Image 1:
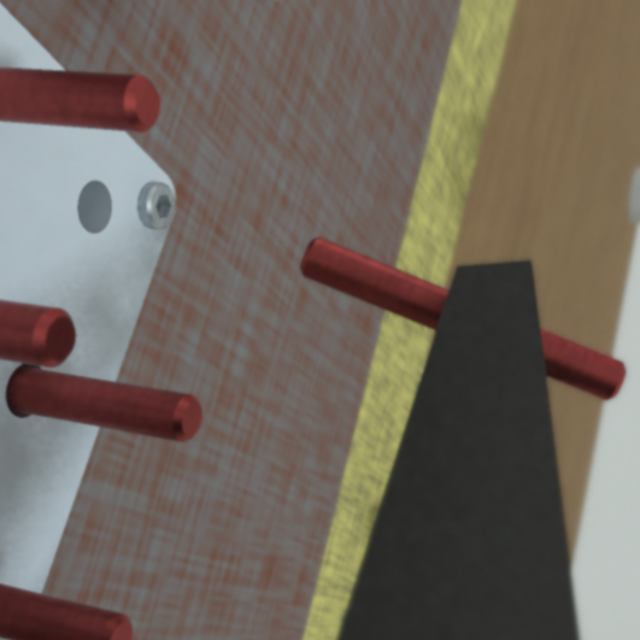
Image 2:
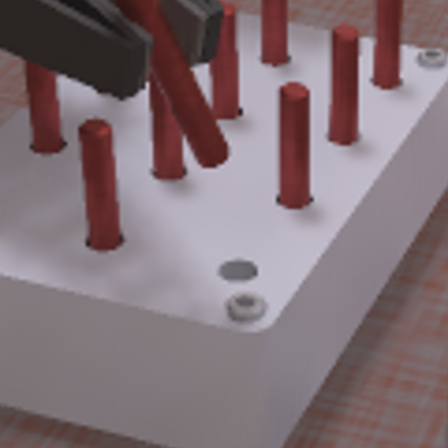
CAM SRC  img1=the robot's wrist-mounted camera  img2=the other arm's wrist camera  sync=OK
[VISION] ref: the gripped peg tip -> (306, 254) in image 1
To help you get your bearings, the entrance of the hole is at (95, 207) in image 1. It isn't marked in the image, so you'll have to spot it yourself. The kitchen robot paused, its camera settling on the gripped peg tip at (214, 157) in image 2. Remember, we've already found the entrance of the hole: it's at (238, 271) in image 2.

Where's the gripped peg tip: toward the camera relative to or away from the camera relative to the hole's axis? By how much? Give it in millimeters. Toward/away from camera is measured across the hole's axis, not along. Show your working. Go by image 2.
Image 2: tip at (214, 157), hole at (238, 271)
Image 1: tip at (306, 254), hole at (95, 207)
Let g be the gap along the axis, d the offset away from image 2's camera, and s the offset to the right in image 2
s ≈ -3.3 mm
In image 2 it looks 18.4 mm out along the axis: 0.82 g + 0.57 d = 18.4
In image 1 it looks 26.1 mm out along the axis: 0.79 g - 0.62 d - 0.01 s = 26.1
Solving: g = 27.4 mm, d = -7.1 mm
Answer: toward, 7.1 mm
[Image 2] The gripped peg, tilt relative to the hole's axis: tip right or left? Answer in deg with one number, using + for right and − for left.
16
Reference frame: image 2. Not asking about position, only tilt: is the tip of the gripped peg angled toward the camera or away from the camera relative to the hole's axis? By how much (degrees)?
away, 17°
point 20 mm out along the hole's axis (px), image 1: (229, 221)
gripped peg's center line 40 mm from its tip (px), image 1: (588, 370)
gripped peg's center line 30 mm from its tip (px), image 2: (150, 27)
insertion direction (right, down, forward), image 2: [-0.07, 0.82, 0.56]
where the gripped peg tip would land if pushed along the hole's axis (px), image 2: (219, 295)
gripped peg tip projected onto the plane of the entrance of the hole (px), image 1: (128, 234)
